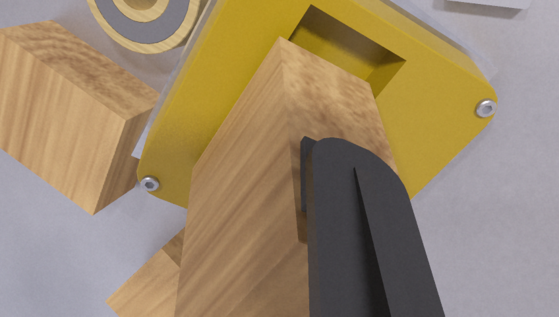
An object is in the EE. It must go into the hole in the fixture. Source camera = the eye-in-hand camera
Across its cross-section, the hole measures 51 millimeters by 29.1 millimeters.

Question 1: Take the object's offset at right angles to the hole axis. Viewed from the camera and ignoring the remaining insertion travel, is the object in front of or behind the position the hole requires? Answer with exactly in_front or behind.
behind
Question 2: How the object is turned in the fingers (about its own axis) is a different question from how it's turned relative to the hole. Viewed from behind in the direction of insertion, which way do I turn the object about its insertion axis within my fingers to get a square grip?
Anticlockwise
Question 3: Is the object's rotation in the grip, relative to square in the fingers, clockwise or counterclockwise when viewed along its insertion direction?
Clockwise
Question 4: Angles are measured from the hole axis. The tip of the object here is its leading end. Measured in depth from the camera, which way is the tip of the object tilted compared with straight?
Toward the camera
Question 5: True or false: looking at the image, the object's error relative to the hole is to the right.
False
